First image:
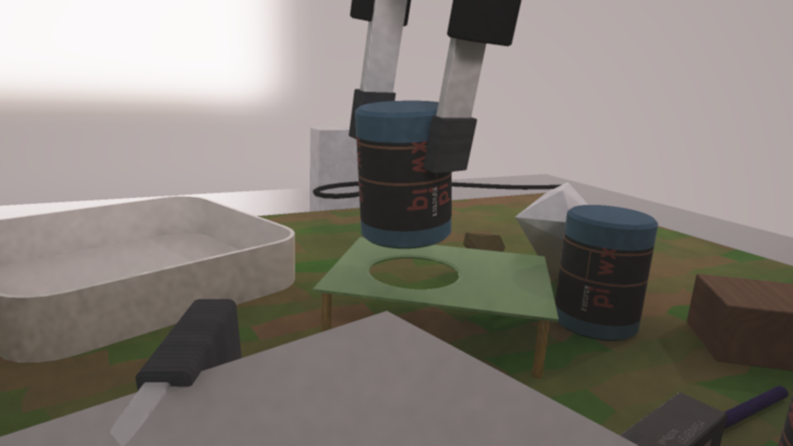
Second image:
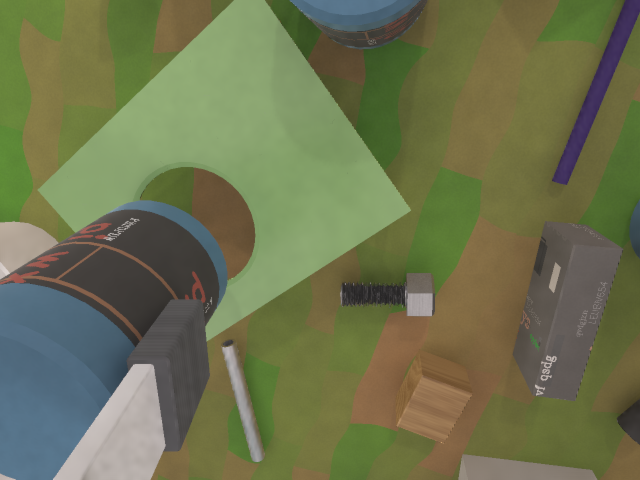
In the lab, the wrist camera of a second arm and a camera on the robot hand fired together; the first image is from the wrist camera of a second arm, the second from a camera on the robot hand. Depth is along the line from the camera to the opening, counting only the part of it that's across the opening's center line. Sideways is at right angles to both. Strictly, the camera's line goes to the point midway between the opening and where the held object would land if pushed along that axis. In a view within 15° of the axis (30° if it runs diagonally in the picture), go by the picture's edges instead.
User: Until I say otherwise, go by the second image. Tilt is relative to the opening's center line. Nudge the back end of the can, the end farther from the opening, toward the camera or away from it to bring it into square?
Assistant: Toward the camera
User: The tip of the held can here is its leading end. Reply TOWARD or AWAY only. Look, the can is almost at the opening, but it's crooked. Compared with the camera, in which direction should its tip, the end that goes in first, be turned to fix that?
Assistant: AWAY
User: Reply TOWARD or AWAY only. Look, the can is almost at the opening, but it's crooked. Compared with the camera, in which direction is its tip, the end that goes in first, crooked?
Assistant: TOWARD
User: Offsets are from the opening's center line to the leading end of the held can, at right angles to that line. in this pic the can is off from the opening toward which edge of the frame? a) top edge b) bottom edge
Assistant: b
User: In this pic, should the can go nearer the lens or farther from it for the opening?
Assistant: Nearer
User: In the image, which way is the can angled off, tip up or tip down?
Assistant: Tip up
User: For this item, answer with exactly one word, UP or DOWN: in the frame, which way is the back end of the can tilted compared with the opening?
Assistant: DOWN
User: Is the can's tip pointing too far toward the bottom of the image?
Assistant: No
